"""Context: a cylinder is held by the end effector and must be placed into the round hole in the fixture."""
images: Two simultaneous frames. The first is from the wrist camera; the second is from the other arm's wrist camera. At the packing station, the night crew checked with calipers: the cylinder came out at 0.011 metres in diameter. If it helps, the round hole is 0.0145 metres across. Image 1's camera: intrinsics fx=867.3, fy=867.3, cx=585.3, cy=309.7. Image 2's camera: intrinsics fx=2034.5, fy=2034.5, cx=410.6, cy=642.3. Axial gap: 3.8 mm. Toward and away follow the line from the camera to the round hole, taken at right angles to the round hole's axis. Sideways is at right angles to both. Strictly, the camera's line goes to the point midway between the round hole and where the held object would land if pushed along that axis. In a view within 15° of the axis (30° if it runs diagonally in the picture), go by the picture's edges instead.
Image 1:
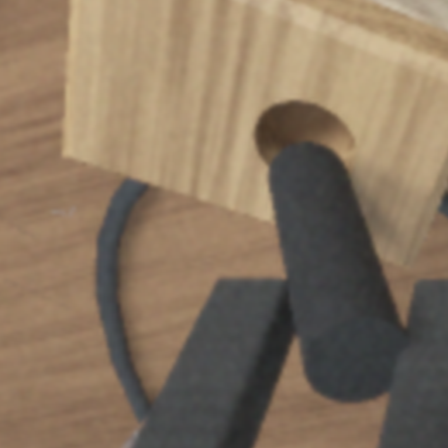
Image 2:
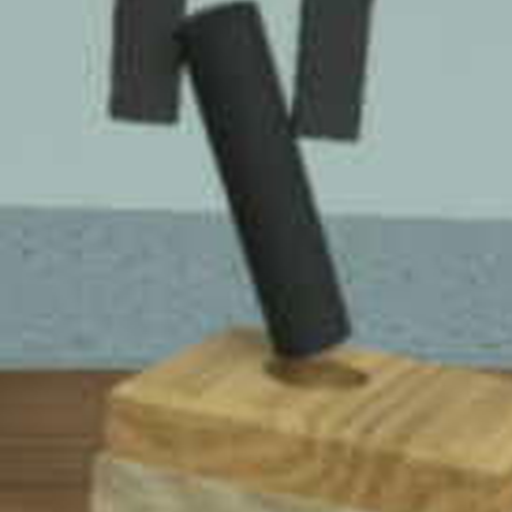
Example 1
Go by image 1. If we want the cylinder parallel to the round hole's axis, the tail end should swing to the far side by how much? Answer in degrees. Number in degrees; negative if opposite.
16.4
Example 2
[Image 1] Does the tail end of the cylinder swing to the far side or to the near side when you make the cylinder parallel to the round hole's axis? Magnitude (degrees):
16.4 degrees to the far side
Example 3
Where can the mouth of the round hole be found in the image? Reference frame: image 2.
(315, 374)
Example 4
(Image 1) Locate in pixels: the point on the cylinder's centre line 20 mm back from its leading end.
(327, 246)
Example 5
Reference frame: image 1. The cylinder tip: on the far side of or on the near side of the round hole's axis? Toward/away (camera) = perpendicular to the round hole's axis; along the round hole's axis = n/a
far side
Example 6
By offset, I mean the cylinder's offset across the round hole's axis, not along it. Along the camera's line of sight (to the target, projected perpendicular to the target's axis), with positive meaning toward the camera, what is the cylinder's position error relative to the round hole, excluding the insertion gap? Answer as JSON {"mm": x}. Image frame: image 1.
{"mm": -2}
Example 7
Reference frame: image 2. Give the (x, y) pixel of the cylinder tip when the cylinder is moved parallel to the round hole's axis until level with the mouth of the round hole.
(310, 367)
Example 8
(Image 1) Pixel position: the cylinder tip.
(308, 177)
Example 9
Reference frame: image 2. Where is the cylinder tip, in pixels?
(312, 340)
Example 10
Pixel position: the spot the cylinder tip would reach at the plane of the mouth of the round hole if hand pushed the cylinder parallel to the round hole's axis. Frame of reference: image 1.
(314, 163)
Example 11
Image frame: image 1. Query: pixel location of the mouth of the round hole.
(305, 145)
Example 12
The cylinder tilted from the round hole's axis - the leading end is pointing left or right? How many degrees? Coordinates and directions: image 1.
14.6 degrees left
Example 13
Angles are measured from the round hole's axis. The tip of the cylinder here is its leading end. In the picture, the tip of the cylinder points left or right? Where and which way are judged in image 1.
left
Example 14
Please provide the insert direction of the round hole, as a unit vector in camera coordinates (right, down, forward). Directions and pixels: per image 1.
[-0.01, -0.68, 0.74]
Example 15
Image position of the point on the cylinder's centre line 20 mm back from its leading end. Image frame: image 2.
(271, 200)
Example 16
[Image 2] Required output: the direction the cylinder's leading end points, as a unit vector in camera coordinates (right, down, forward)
[0.25, 0.82, 0.51]
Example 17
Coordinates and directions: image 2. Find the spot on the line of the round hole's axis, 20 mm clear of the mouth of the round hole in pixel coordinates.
(329, 225)
